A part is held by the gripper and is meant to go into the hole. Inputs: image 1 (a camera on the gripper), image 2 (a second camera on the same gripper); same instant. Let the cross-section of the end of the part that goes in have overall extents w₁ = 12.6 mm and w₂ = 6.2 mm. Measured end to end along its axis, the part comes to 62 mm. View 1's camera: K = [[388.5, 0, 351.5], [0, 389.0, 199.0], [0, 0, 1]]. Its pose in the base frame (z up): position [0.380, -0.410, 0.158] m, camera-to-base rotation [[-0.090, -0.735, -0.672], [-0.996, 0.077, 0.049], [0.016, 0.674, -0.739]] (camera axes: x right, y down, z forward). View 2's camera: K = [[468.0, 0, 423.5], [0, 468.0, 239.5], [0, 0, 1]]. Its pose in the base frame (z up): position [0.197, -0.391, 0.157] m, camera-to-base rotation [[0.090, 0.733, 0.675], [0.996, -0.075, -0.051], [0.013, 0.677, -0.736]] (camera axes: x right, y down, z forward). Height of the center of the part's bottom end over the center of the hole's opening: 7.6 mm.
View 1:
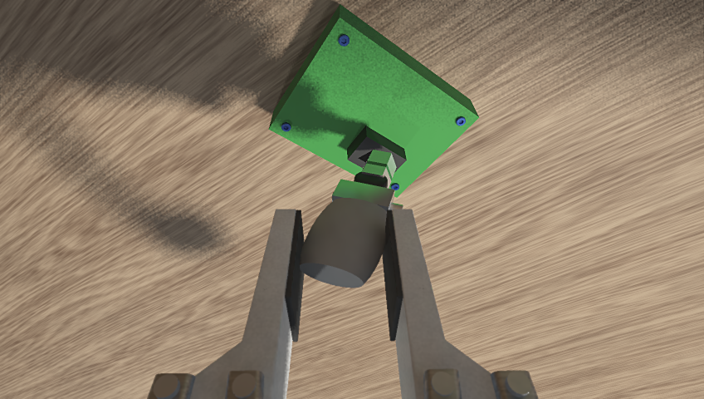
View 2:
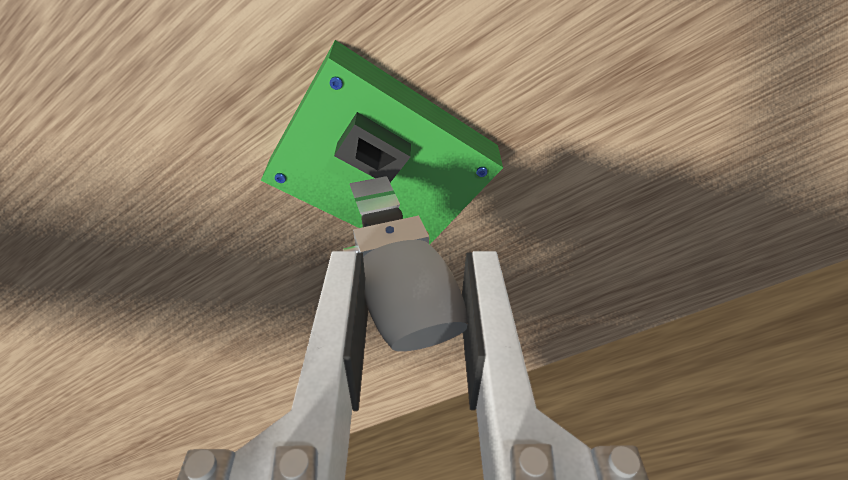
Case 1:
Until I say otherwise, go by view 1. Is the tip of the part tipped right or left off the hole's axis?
Right
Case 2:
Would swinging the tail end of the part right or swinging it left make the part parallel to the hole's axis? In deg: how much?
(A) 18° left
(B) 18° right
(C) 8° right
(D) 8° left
B
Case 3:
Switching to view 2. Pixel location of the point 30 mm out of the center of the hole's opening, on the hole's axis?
(365, 213)
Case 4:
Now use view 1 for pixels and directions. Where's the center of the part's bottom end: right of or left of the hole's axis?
Right
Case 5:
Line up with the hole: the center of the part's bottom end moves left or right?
Left
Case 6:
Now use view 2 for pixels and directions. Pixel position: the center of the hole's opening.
(372, 156)
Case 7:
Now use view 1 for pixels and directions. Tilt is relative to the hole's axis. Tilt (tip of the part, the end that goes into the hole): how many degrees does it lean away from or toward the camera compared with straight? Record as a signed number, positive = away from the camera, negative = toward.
4°
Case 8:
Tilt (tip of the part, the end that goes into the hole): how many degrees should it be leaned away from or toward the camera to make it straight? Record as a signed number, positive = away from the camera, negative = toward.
-4°
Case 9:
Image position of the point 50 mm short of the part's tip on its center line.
(343, 246)
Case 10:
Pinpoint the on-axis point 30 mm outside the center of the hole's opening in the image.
(382, 208)
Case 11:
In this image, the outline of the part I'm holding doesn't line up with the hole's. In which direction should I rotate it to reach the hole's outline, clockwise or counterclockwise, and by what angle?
Clockwise, 34°.
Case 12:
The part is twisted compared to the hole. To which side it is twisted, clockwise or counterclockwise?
Counterclockwise
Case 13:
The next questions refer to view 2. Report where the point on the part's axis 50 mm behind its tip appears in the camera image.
(415, 300)
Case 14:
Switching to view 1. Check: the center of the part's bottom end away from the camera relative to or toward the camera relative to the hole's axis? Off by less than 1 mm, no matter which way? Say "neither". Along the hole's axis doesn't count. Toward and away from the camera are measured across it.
Toward
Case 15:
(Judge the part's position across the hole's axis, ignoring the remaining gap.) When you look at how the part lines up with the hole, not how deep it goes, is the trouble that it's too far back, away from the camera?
No
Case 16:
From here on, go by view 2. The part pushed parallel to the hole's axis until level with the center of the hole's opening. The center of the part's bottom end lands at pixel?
(370, 173)
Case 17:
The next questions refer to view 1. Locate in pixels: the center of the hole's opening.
(377, 159)
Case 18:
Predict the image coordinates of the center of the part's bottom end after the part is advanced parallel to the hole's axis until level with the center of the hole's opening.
(380, 146)
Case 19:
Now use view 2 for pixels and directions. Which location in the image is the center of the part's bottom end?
(368, 186)
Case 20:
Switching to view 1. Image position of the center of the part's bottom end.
(381, 157)
